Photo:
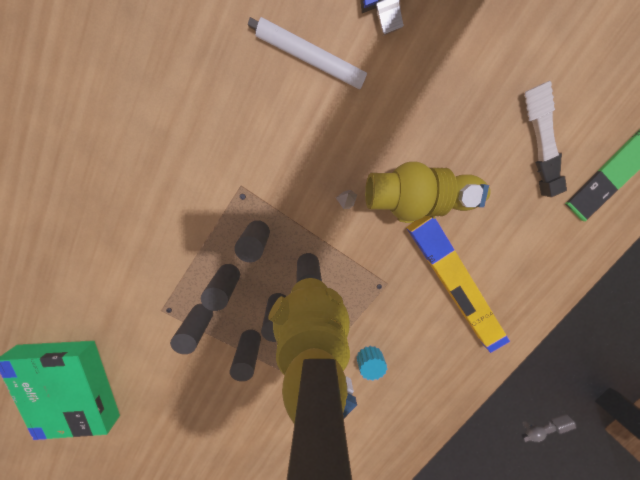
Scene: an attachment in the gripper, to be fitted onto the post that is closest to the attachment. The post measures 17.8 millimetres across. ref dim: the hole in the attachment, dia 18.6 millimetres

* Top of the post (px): x=309, y=286
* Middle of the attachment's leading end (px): x=310, y=295
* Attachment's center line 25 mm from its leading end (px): x=311, y=320
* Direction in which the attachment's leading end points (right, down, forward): [-0.06, -0.31, 0.95]
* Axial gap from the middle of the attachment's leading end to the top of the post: 11 mm
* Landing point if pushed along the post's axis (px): x=309, y=286
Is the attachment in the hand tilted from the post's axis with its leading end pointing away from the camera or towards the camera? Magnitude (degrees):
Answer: 0°
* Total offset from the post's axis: 0 mm
